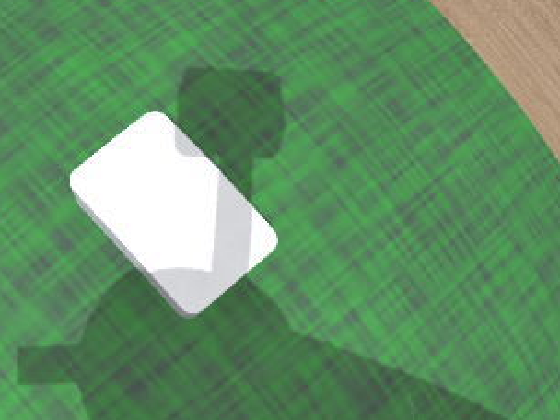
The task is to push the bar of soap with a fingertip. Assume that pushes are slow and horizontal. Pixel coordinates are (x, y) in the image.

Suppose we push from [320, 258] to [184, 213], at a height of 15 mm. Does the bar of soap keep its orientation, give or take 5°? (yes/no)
yes
